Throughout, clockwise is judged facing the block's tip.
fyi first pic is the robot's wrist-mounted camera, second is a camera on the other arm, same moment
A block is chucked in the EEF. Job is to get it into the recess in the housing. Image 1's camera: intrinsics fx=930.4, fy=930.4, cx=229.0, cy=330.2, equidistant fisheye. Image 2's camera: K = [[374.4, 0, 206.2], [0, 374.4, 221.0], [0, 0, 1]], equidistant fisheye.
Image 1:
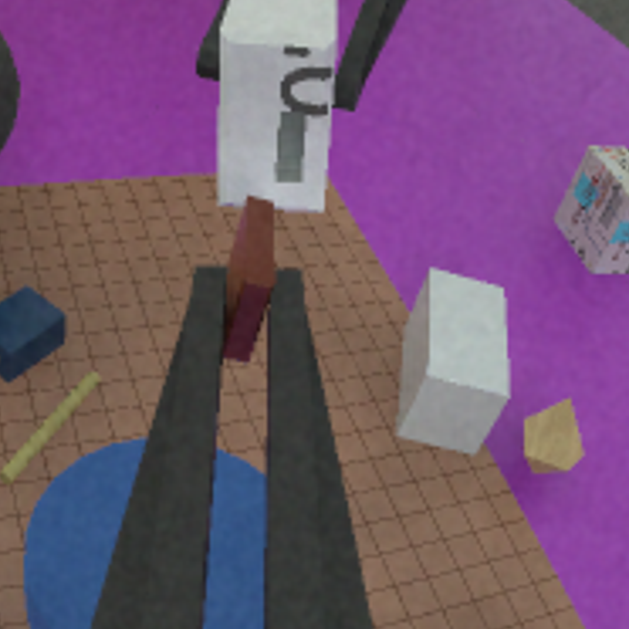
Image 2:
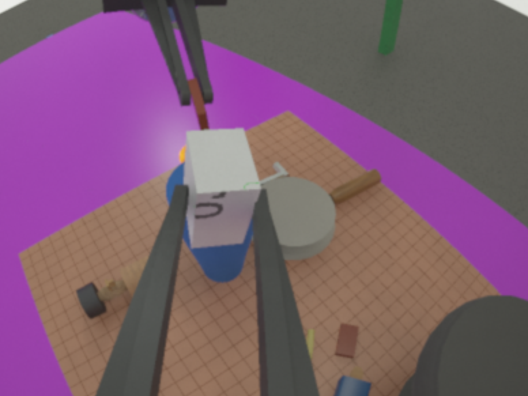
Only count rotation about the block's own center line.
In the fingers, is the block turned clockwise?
No
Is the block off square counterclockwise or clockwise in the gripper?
Counterclockwise
